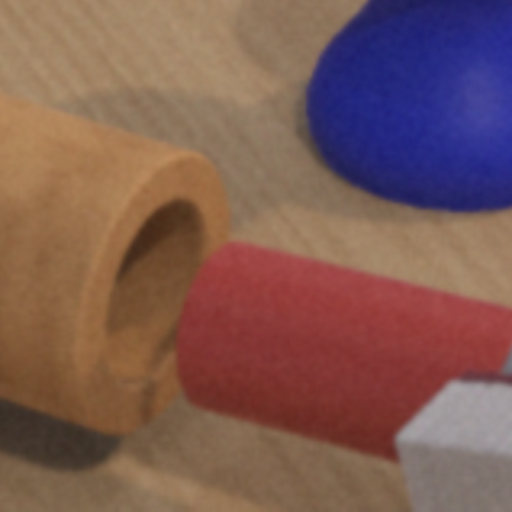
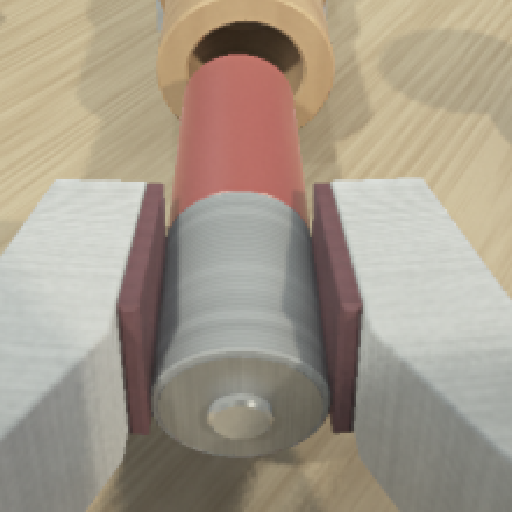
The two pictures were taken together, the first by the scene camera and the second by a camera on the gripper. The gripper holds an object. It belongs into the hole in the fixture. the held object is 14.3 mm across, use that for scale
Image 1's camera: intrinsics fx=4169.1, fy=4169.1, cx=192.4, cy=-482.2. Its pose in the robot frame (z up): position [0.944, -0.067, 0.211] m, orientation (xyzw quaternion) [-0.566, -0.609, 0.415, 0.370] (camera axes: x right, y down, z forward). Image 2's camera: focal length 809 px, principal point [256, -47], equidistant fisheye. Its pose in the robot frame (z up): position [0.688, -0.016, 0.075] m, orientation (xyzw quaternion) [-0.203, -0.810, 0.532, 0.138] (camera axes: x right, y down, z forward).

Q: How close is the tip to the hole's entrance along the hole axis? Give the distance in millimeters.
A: 7 mm
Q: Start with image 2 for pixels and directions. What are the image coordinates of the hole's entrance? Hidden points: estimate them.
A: [245, 74]
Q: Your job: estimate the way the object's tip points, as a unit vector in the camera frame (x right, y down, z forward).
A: [-0.02, -0.33, 0.95]
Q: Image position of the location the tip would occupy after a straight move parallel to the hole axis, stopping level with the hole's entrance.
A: [237, 75]
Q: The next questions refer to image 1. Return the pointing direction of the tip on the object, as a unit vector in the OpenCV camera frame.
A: [-0.84, -0.12, 0.53]
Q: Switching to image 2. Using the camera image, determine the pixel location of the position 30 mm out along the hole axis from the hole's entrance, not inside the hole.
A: [250, 222]
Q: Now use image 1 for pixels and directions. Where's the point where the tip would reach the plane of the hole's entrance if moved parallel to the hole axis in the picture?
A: [151, 302]
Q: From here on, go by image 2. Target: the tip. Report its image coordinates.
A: [238, 102]
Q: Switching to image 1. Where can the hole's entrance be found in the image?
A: [158, 294]
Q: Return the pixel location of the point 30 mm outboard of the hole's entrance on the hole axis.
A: [471, 396]
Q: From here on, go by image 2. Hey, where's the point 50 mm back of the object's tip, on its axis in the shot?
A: [240, 410]
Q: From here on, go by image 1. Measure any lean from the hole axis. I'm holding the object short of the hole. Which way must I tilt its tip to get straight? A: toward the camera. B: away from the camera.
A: A
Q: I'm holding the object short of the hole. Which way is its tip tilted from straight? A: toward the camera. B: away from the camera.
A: B
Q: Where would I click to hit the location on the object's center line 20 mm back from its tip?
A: [427, 378]
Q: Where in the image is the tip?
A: [218, 324]
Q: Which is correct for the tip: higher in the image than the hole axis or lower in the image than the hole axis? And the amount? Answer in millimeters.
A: Lower, 1 mm
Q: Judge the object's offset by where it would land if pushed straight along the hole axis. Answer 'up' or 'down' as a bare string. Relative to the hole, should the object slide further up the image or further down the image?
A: up
